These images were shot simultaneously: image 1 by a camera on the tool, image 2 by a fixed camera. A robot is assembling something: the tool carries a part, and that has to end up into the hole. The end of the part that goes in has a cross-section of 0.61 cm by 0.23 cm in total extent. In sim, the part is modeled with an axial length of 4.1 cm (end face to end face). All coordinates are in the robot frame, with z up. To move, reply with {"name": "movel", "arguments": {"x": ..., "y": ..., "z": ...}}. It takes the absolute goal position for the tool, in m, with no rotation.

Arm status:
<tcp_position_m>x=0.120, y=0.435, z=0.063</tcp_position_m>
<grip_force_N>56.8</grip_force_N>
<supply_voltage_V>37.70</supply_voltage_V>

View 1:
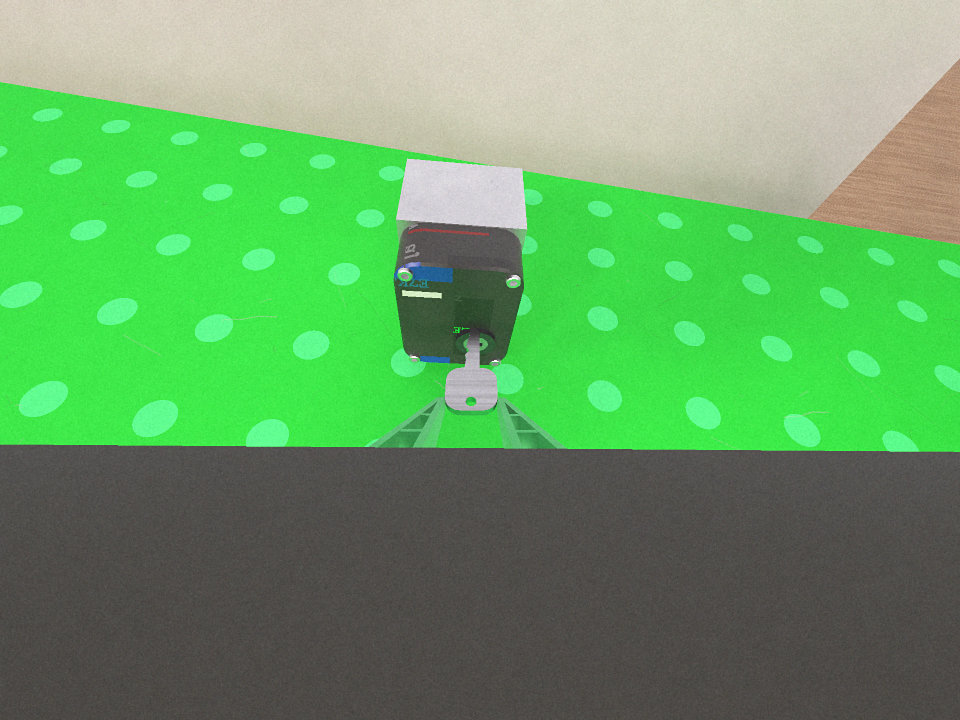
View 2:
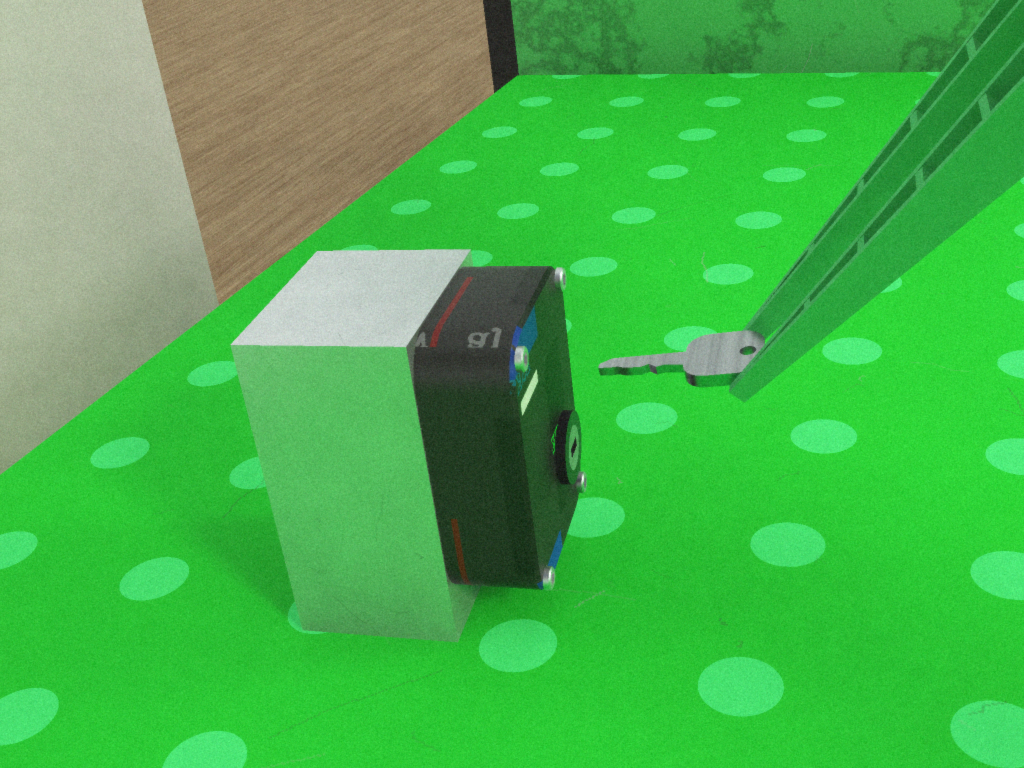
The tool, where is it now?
x=0.120, y=0.435, z=0.063
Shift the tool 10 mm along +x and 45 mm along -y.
{"name": "movel", "arguments": {"x": 0.130, "y": 0.390, "z": 0.063}}
